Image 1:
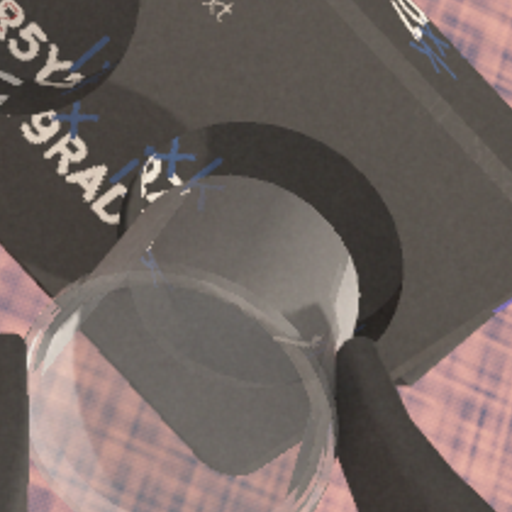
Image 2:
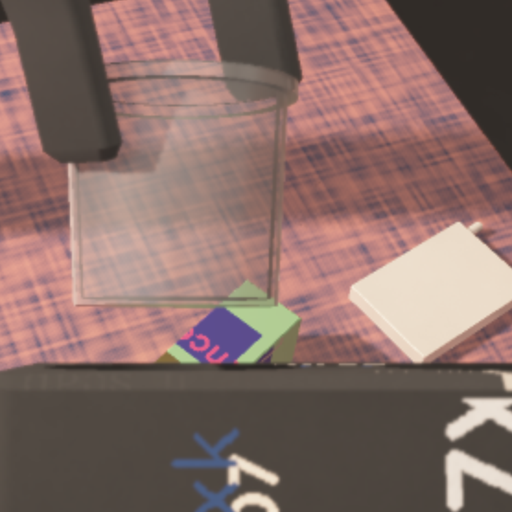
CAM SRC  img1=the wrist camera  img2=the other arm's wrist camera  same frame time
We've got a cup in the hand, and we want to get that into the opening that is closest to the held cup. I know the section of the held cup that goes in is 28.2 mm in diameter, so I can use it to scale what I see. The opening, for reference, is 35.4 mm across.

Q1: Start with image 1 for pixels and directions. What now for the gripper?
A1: It's lined up and straight, so push it straight in.
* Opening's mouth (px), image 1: [256, 256]
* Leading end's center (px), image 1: [238, 284]
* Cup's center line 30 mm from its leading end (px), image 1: [170, 415]
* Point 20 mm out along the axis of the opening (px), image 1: [216, 333]
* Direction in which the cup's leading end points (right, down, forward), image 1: [0.37, -0.34, 0.87]
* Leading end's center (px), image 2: [175, 306]
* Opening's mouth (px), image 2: [173, 366]
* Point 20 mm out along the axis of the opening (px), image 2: [173, 222]
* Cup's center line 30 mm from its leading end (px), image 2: [176, 91]
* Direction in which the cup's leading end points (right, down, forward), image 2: [0.00, 1.00, -0.07]
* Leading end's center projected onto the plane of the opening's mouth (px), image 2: [175, 366]
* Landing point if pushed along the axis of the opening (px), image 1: [254, 254]
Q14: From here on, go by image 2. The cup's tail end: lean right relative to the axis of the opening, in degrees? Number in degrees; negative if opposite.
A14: +0.2
